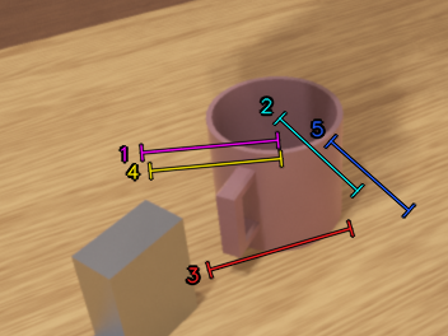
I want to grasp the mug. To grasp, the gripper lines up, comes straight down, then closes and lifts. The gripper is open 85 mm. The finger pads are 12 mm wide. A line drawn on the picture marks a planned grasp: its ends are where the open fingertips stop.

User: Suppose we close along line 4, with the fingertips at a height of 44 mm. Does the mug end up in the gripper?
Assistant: Yes
